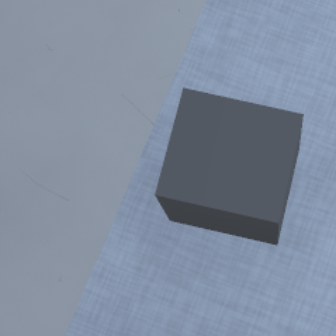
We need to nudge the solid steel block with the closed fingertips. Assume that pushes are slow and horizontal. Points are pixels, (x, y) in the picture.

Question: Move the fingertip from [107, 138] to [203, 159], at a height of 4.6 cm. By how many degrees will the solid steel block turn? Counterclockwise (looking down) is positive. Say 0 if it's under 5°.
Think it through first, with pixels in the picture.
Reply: In the picture, it goes mostly right.
The center of mass is at [232, 170].
The push's line passes through the center of mass.
Pushing right, through the center of mass, slides it with almost no turn.
Answer: 0
